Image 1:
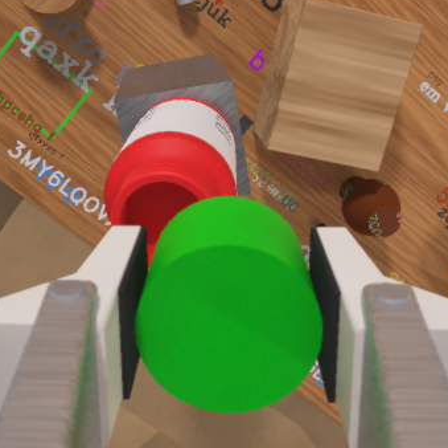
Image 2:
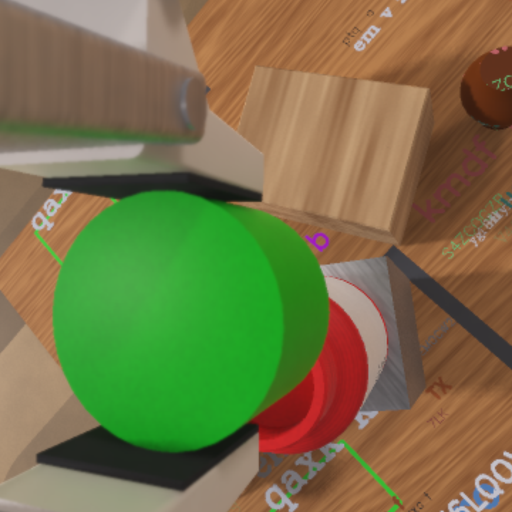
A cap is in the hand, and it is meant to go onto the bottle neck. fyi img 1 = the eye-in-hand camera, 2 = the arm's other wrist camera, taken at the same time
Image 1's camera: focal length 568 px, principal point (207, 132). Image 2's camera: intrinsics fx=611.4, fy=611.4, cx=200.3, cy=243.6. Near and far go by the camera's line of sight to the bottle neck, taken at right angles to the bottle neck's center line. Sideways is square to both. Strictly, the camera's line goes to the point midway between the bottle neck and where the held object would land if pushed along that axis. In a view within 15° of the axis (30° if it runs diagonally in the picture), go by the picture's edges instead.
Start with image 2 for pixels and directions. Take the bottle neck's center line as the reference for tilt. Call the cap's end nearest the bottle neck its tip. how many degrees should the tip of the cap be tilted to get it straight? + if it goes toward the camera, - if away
-2°

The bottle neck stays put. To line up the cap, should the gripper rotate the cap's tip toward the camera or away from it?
Rotate the tip 2° away from the camera.

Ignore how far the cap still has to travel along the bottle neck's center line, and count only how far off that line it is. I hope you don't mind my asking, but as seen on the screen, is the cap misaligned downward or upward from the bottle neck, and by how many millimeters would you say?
Upward, 12.7 mm

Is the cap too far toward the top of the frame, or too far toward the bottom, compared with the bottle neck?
Too far toward the top

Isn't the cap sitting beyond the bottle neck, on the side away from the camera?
No

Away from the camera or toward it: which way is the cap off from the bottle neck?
toward
